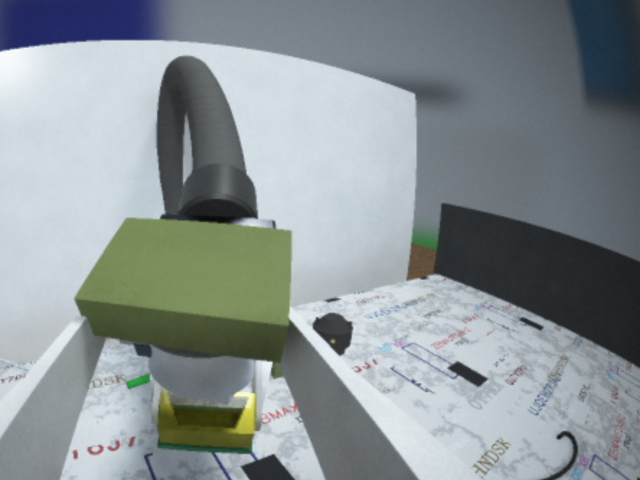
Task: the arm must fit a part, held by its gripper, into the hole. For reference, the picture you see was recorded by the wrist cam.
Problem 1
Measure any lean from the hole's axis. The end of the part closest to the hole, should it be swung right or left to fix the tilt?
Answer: It should be swung left.
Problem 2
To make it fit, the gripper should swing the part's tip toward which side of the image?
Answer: Left
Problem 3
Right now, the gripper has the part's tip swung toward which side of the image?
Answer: Right
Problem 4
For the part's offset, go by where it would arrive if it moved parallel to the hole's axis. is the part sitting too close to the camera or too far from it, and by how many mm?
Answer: too far from the camera, 3.1 mm
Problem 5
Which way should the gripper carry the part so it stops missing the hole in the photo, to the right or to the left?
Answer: It should carry it to the right.
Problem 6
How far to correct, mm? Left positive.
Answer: -2.7 mm
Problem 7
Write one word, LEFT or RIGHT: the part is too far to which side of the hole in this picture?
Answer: LEFT
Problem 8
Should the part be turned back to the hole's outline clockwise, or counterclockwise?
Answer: counterclockwise
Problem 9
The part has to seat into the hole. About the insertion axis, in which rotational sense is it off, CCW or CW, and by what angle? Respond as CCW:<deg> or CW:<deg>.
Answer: CW:8
